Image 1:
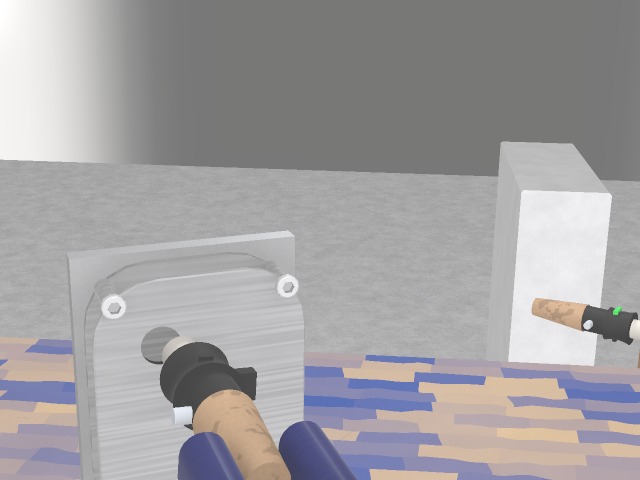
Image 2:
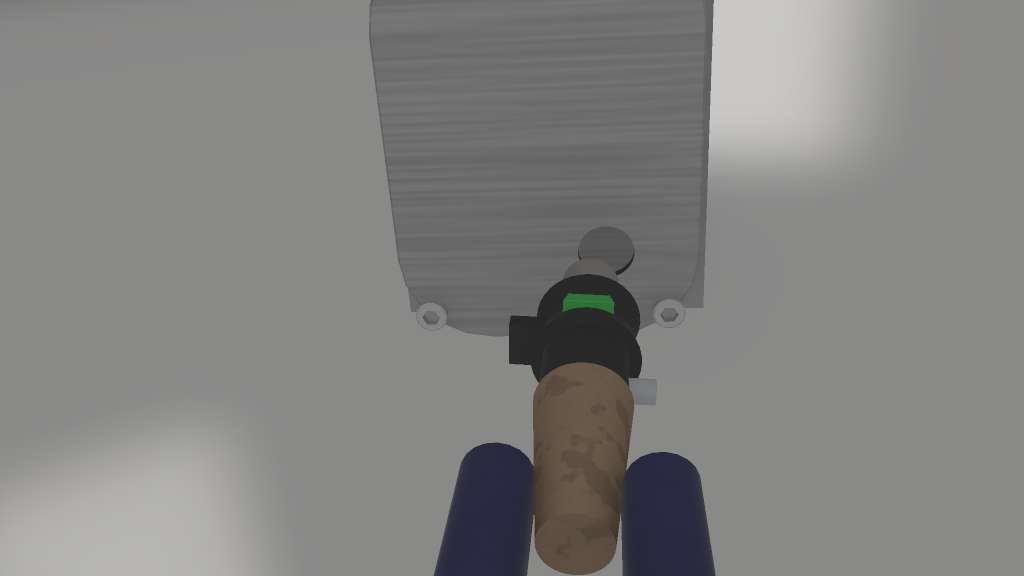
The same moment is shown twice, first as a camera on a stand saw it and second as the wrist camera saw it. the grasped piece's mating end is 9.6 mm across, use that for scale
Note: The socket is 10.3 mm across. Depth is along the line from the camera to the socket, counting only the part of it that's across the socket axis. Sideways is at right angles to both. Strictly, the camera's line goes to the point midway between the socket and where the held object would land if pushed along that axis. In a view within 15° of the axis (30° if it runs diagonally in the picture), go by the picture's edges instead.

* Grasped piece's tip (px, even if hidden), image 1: x=180, y=353
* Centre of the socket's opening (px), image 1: x=161, y=345
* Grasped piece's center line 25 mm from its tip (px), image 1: x=208, y=396
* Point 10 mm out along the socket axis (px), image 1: x=170, y=361
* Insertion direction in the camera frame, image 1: [-0.36, -0.28, 0.89]
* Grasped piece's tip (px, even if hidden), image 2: x=590, y=281
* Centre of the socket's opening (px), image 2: x=606, y=252
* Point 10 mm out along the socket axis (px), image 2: x=606, y=276
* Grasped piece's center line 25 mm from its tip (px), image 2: x=586, y=358
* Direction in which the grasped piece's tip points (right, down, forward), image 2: [0.10, -0.47, 0.88]
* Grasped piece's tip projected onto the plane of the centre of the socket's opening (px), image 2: x=591, y=258
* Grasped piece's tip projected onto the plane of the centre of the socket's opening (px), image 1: x=171, y=339
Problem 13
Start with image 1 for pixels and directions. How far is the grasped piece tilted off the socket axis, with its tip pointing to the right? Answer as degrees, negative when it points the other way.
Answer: -1
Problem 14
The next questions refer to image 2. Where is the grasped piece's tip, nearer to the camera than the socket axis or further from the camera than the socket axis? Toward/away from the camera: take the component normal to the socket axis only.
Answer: Further
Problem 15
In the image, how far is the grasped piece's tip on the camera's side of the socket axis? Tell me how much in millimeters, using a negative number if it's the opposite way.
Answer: -1.3
